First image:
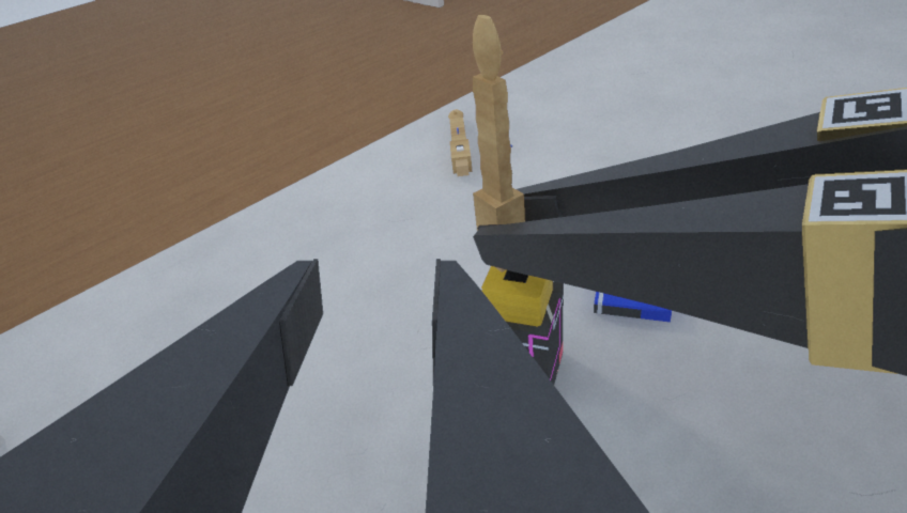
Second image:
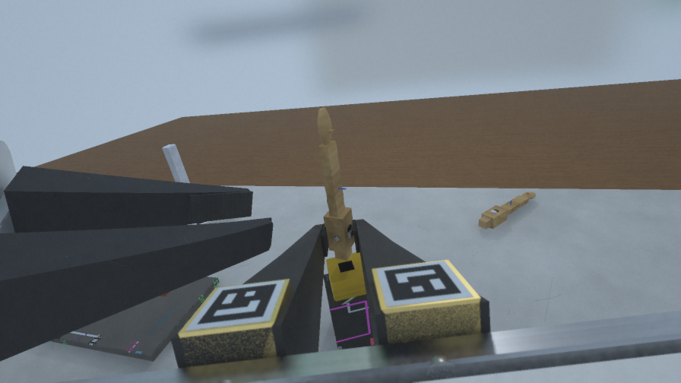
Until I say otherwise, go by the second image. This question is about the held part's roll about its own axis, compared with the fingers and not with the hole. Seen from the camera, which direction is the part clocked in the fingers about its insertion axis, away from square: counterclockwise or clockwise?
clockwise

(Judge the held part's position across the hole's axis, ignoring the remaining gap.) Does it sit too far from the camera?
Yes.

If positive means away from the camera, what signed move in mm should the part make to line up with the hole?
-4.4 mm

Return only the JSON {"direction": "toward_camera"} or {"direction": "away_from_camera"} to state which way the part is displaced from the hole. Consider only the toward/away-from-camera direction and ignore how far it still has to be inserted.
{"direction": "away_from_camera"}

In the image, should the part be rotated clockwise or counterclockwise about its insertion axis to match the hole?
counterclockwise

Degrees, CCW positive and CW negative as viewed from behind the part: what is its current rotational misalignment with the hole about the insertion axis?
-35.4°
